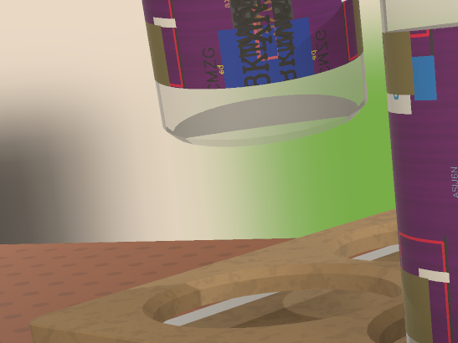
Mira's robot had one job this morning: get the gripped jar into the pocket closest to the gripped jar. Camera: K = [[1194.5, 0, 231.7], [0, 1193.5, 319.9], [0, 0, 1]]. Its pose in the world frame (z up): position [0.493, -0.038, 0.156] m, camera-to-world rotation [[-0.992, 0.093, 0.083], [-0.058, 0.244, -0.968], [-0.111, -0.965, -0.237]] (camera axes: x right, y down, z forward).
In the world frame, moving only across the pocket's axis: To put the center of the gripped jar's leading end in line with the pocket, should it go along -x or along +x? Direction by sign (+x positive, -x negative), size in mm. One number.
1.4
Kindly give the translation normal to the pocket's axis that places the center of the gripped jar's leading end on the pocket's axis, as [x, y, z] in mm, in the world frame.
[1.4, 5.2, 0.0]
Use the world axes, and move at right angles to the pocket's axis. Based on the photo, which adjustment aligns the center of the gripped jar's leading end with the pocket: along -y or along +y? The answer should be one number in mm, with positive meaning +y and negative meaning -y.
5.2
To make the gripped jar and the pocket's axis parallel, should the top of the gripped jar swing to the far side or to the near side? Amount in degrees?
far side, 9.8°
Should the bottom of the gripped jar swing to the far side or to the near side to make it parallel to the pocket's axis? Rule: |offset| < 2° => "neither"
near side
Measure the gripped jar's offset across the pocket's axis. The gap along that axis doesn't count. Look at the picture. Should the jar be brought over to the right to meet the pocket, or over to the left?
left
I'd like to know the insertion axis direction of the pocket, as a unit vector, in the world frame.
[0.00, 0.00, -1.00]
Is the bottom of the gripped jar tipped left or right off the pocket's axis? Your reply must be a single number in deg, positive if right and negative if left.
1.4
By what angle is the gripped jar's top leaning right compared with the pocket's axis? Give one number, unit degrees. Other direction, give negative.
-1.4
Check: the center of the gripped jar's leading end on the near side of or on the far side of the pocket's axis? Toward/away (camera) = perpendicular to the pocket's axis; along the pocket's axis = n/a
far side
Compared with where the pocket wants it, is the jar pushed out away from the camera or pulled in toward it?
Pushed out
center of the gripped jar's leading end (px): (265, 119)
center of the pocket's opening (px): (275, 292)
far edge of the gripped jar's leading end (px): (262, 97)
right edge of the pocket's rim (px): (400, 279)
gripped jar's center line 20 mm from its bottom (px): (253, 21)
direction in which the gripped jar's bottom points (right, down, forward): [0.14, 0.91, 0.40]
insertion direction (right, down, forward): [0.11, 0.97, 0.24]
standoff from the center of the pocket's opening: 35.7 mm
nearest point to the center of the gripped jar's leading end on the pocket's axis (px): (257, 121)
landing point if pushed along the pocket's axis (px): (282, 286)
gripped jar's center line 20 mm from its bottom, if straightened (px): (255, 20)
